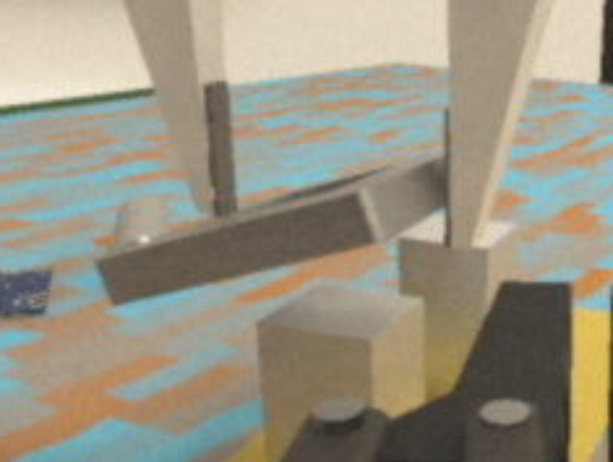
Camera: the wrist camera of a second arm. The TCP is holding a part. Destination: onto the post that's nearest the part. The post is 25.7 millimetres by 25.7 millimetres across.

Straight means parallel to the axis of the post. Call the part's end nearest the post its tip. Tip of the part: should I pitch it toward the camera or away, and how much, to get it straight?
Away, 10°
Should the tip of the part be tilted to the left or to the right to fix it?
The tip should be tilted to the left.
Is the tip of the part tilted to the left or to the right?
The tip is tilted to the right.
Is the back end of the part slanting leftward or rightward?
It slants leftward.
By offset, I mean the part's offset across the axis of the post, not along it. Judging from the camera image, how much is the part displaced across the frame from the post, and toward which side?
3.2 mm toward the left
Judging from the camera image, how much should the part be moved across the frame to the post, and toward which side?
3.2 mm toward the right
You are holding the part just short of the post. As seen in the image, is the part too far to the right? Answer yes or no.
No
